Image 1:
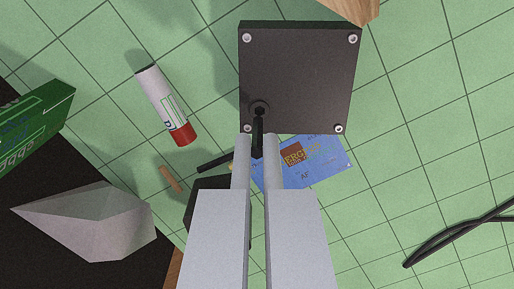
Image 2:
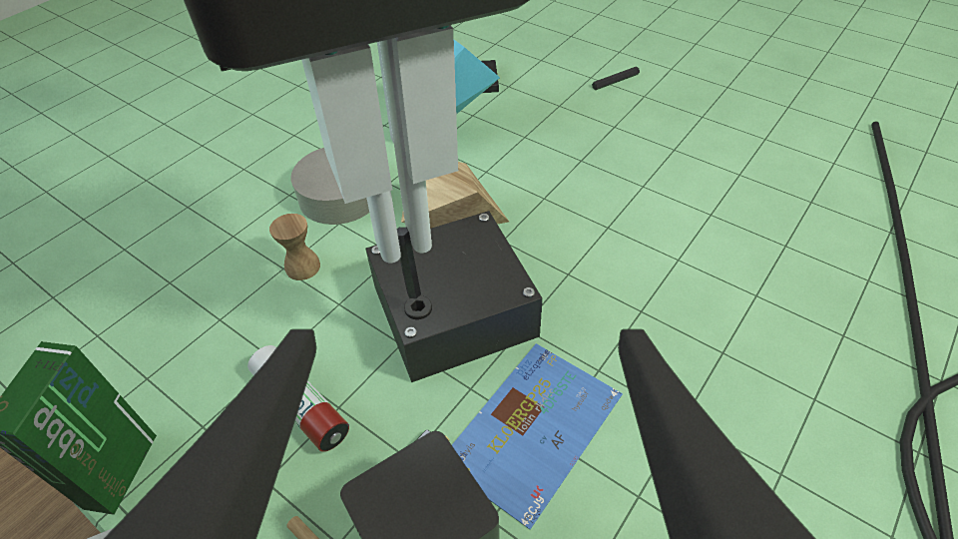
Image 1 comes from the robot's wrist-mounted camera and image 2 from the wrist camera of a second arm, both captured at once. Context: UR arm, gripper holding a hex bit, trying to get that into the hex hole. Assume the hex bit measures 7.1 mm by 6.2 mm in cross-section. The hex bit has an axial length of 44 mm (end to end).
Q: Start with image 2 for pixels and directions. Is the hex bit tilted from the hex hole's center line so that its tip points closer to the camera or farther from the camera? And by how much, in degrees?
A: 1° closer
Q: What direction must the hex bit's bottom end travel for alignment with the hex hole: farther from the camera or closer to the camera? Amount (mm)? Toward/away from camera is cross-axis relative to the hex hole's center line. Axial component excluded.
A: 1.5 mm farther
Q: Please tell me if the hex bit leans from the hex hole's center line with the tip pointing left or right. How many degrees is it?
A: 1° right
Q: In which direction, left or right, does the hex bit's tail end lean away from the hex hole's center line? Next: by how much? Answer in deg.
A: 1° left
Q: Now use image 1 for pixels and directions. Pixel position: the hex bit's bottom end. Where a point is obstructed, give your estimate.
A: (258, 119)
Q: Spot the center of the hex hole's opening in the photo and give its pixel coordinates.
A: (259, 111)
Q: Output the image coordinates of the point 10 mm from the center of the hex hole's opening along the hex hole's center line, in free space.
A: (259, 117)
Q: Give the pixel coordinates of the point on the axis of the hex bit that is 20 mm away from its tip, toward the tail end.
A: (257, 133)
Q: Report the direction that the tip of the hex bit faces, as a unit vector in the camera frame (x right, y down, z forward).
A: [0.02, -0.48, 0.88]
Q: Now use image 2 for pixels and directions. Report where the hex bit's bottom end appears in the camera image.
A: (414, 294)
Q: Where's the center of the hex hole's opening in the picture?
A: (417, 305)
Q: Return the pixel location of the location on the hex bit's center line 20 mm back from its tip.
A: (408, 267)
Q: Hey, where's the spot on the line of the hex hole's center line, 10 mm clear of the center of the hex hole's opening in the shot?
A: (415, 293)
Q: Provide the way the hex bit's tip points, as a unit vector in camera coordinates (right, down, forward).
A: [0.05, 0.66, 0.75]
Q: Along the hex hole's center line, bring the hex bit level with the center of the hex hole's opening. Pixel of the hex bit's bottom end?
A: (416, 308)
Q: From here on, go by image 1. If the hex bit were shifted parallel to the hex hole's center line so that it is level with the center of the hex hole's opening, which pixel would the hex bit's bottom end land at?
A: (258, 113)
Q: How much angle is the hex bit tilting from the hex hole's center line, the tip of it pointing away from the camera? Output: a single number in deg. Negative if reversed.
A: 1
